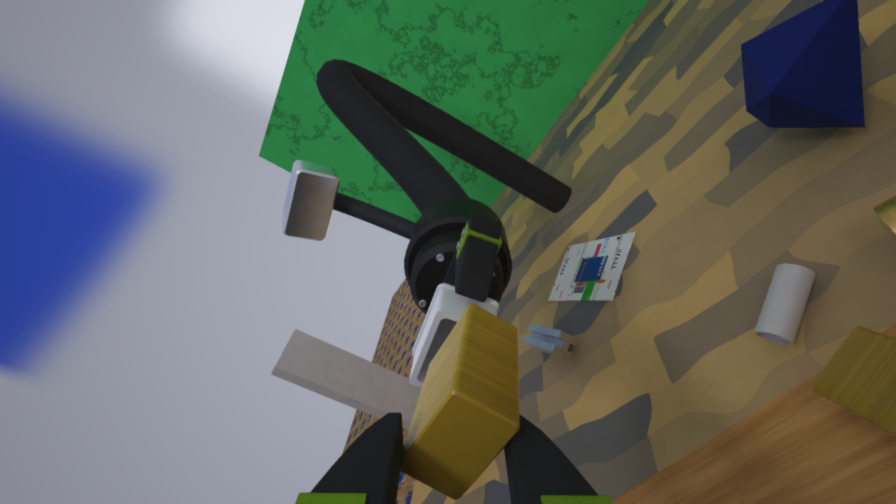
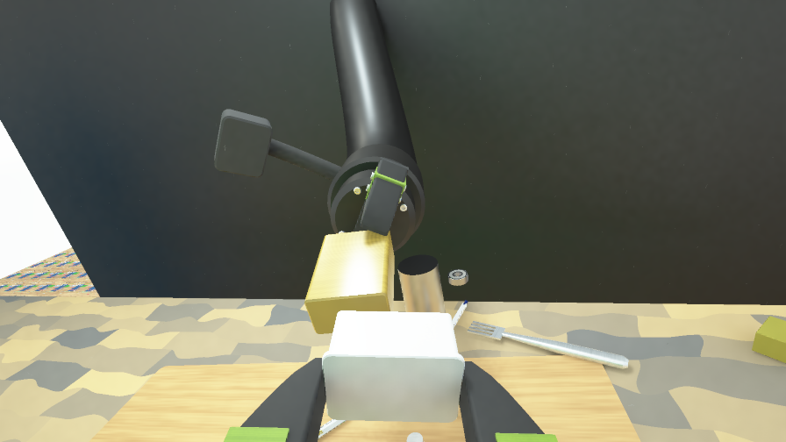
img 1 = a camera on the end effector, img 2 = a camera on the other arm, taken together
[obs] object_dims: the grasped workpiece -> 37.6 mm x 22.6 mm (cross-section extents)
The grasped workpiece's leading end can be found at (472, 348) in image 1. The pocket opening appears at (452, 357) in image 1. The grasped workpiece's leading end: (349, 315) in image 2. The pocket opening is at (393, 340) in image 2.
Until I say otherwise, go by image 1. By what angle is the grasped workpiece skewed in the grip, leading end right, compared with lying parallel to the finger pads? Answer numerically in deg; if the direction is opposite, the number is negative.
8
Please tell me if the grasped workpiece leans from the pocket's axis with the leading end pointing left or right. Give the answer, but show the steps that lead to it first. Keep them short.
Leading end at (472, 348)
50 mm back along its center line: (456, 442)
If it were straight, that would be at (472, 448)
The difference has a component of 16.4 px left
At about 3.31 px/mm, that's 16.4 / 3.31 = 5.0 mm
Its rear end leans asin(5.0 / 50) = 6° that way, so its leading end points right
Final answer: Right
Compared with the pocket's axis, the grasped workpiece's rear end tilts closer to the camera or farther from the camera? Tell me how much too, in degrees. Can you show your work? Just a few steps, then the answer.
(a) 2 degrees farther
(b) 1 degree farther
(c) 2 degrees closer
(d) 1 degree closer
If it were straight, the grasped workpiece would be seen about 36° from end-on
It's seen about 34° from end-on
Its rear end leans 36 - 34 = 2° closer to the camera, so its leading end points farther from the camera
Final answer: c
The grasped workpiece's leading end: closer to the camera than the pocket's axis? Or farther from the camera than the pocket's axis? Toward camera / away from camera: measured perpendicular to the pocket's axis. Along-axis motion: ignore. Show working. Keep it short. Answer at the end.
Image 1: leading end at (472, 348), pocket at (452, 357)
Image 2: leading end at (349, 315), pocket at (393, 340)
Let g be the gap along the axis, d the offset away from image 1's camera, and s the offset to the right in image 1
s ≈ 8.5 mm
In image 1 it looks -4.5 mm out along the axis: 0.61 g + 0.79 d - 0.03 s = -4.5
In image 2 it looks 10.5 mm out along the axis: 0.7 g - 0.23 d - 0.68 s = 10.5
Solving: g = 17.1 mm, d = -18.6 mm
Final answer: Closer
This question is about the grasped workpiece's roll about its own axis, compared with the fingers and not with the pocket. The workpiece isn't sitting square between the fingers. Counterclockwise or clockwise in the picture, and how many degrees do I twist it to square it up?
Counterclockwise, 29°
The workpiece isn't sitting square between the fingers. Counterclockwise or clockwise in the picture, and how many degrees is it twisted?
Clockwise, 29°
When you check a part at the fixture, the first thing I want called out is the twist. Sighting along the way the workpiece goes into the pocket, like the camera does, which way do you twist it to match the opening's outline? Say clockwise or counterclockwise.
counterclockwise
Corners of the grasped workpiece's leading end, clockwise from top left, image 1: (471, 303), (517, 329), (472, 389), (430, 365)
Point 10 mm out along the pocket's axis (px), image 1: (451, 371)
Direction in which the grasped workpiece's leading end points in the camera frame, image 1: [0.15, -0.36, 0.92]
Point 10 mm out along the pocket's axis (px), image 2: (394, 323)
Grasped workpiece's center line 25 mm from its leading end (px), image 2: (355, 279)
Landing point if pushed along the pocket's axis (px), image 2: (344, 343)
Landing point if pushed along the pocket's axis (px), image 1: (471, 325)
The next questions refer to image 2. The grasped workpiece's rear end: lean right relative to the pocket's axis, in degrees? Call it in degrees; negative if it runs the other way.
-1
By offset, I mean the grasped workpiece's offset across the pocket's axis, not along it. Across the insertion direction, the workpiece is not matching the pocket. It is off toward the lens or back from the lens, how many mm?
Back from the lens, 3.9 mm.
